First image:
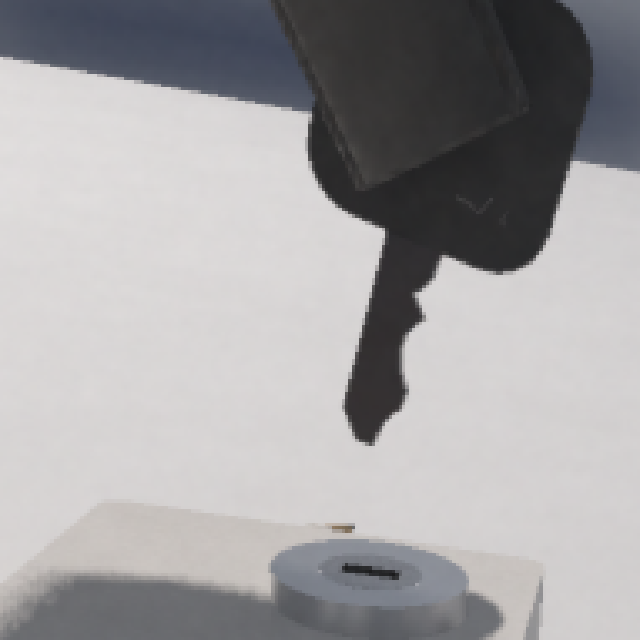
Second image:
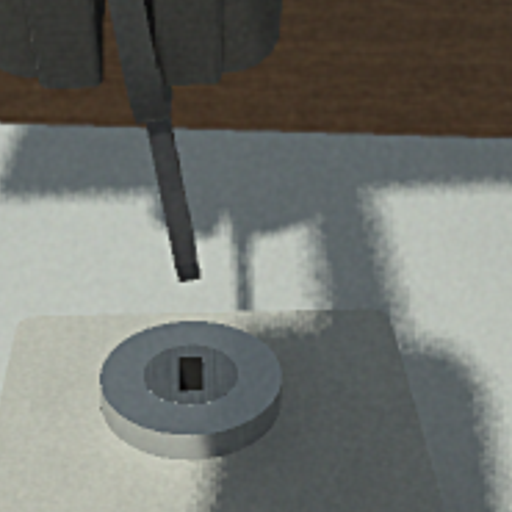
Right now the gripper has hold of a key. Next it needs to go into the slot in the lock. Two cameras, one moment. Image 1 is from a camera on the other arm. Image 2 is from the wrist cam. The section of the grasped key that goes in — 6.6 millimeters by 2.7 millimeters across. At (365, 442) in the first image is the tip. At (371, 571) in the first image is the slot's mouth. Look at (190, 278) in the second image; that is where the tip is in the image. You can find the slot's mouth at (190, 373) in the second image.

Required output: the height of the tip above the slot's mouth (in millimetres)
15.5 mm
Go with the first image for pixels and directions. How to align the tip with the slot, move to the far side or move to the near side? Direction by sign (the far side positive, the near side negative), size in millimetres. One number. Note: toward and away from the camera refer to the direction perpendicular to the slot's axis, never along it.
0.1
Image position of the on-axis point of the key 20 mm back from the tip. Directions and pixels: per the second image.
(159, 125)
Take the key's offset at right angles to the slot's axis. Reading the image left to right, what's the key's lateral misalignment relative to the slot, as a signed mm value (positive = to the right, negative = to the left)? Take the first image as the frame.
-0.7 mm
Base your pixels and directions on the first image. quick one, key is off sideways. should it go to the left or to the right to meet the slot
to the right
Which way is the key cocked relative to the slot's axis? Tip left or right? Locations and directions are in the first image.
left
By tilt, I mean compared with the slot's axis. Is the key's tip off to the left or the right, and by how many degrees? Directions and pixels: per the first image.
The left, 14.8°
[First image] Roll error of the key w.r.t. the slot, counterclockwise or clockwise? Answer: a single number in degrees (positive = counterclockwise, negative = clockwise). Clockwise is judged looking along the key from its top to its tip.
0.7
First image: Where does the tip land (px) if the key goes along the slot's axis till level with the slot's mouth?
(365, 571)
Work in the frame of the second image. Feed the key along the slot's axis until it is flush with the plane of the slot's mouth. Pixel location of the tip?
(192, 376)
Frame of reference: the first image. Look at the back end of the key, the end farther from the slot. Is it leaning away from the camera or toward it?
Away
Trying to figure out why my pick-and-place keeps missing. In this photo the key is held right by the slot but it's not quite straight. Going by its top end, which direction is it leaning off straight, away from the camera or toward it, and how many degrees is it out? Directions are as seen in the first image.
Away from the camera, 7.1°
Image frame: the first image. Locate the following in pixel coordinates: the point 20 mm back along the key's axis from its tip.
(411, 263)
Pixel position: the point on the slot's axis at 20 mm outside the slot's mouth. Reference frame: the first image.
(371, 402)
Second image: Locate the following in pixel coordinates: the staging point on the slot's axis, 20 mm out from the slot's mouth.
(187, 245)
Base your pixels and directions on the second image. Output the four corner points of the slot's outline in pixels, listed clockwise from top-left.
(178, 357), (202, 357), (203, 390), (178, 391)
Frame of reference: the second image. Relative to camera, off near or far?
Near
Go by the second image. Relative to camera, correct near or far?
Far
